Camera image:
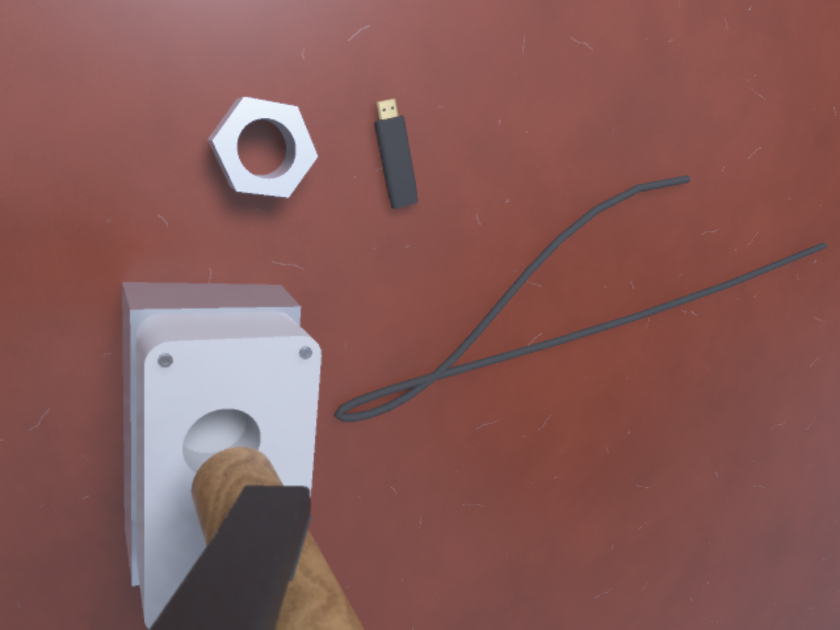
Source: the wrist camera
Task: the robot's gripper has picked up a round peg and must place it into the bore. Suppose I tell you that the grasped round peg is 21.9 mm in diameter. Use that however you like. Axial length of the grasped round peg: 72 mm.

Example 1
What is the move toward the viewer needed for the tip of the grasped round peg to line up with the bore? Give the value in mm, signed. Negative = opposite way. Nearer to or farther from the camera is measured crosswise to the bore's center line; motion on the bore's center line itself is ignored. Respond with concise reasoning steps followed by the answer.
Tip at (233, 483), bore at (222, 443)
Gap along the axis ≈ 27.3 mm
Pushed straight in, it lands at (214, 439)
Its miss has a component of 7.5 px toward the viewer
Scale that way ≈ 2.84 px/mm
Offset = 7.5 / 2.84 = 2.6 mm
Final answer: -2.6

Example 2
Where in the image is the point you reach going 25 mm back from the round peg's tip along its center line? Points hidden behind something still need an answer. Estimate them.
(256, 537)

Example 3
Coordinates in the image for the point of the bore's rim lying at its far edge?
(235, 473)

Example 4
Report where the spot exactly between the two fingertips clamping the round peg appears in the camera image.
(281, 558)

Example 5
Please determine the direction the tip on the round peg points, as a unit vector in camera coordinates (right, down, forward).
[-0.47, -0.27, 0.84]

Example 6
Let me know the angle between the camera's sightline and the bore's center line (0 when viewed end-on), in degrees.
29

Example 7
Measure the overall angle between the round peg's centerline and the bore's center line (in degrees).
0
